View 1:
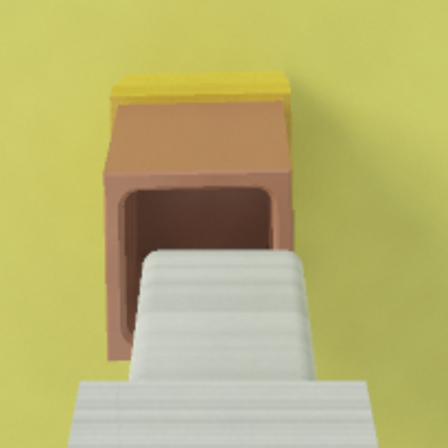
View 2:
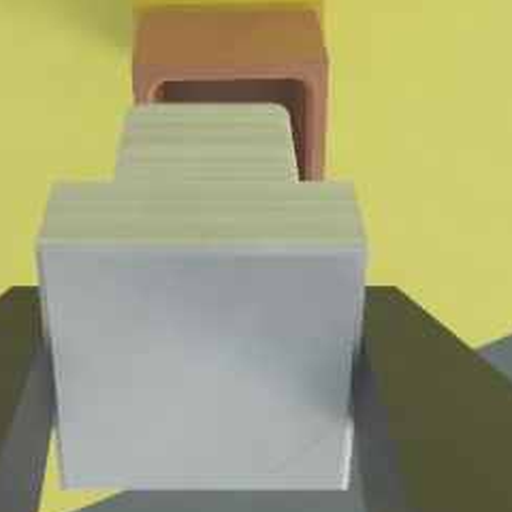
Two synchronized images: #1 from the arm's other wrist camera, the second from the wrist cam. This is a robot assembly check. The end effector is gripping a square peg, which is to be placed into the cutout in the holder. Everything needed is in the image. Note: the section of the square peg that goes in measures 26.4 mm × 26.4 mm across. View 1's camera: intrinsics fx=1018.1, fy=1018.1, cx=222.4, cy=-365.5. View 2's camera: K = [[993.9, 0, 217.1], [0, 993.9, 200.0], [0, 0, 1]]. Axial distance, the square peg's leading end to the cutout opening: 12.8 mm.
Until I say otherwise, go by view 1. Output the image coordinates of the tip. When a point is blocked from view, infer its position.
(222, 326)
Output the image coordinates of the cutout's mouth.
(199, 266)
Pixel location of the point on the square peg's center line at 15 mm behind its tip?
(222, 393)
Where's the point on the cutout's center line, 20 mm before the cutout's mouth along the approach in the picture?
(196, 344)
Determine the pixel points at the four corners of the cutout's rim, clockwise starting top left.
(123, 193), (271, 190), (275, 339), (126, 342)
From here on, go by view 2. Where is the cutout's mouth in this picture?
(231, 151)
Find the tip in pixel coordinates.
(206, 174)
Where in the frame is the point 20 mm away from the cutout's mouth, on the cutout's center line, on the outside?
(233, 206)
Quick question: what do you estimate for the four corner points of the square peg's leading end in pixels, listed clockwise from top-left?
(130, 106), (283, 106), (278, 237), (136, 237)
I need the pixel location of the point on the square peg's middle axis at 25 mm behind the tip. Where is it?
(205, 254)
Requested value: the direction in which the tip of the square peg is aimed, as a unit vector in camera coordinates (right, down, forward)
[0.00, -0.48, 0.88]
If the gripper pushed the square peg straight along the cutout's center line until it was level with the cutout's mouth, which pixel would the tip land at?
(207, 141)
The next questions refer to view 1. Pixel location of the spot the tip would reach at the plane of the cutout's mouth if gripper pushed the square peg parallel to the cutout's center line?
(222, 277)
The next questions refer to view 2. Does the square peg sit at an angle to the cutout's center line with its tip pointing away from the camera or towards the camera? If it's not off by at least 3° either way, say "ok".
ok
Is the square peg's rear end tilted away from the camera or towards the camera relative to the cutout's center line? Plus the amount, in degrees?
0°
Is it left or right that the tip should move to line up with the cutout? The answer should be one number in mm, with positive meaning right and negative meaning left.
+4
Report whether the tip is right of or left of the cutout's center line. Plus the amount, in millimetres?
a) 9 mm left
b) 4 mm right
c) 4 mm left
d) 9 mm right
c
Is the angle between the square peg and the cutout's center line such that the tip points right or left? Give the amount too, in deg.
0°
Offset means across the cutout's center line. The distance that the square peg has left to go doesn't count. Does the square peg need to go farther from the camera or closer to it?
Farther from the camera, by 2 mm.
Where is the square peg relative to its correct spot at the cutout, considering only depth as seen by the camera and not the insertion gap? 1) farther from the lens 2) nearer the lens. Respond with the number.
2
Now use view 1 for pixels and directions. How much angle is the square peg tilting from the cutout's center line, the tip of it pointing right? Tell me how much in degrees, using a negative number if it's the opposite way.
0
